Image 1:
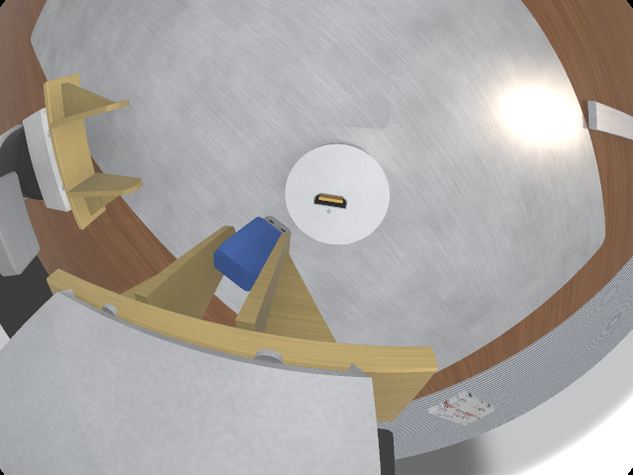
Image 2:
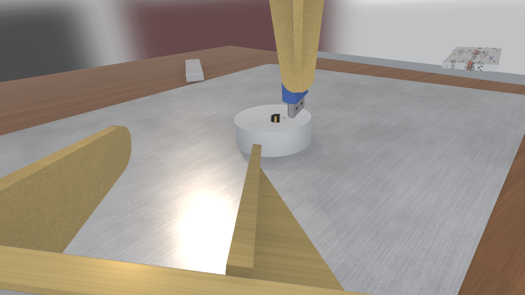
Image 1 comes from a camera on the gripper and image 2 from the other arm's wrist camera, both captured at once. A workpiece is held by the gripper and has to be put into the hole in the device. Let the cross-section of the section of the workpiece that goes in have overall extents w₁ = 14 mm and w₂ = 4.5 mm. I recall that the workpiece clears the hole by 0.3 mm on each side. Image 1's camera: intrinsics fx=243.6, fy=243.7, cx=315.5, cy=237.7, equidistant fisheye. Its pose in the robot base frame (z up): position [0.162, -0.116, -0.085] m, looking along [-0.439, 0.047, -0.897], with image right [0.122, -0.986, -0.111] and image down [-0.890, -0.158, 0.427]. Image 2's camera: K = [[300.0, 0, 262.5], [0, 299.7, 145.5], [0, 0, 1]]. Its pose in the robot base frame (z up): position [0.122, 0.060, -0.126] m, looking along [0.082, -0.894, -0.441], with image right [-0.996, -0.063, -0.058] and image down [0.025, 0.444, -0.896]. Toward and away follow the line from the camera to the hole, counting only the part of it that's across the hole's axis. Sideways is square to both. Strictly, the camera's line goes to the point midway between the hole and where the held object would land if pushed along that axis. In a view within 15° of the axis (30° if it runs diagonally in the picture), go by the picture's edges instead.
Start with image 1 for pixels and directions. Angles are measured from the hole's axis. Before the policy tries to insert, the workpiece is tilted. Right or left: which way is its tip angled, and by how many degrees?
Right, 7.8 degrees
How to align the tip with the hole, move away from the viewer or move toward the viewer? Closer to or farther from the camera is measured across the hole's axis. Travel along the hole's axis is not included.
toward
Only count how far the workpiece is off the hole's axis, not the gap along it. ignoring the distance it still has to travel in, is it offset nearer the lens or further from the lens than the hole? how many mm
further from the lens, 17.4 mm
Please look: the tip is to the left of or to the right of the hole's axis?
left
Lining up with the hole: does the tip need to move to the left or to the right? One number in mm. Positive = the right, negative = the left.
16.6
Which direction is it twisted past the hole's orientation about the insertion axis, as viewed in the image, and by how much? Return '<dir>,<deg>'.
clockwise,26.8
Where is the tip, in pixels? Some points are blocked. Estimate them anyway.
[278, 226]
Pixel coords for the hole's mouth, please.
[330, 200]
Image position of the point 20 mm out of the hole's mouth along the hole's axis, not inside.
[327, 215]
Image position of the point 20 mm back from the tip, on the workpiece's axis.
[258, 245]
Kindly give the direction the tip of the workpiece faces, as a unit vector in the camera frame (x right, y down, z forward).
[0.25, -0.41, 0.88]
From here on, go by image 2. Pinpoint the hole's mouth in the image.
[275, 118]
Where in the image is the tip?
[295, 112]
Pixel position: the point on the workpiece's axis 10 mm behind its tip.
[295, 95]
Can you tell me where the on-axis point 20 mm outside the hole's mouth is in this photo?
[274, 86]
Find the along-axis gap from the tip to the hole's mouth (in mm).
11.2
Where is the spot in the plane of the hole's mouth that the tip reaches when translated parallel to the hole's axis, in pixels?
[295, 131]
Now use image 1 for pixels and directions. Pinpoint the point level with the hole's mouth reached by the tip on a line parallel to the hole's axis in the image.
[284, 217]
